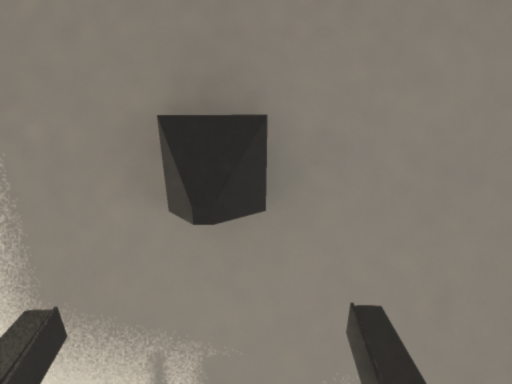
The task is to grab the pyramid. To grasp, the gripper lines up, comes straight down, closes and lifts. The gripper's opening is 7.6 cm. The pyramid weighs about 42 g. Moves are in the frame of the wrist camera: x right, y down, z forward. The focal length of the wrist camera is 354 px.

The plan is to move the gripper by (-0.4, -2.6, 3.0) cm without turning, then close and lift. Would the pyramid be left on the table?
Yes

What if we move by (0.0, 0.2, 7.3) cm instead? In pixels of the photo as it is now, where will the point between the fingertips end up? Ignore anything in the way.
(227, 268)

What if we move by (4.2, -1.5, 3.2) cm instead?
(335, 244)

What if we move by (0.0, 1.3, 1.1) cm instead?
(211, 349)

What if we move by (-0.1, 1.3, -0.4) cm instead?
(198, 376)

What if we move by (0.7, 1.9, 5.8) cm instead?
(241, 316)

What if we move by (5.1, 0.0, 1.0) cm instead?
(383, 307)
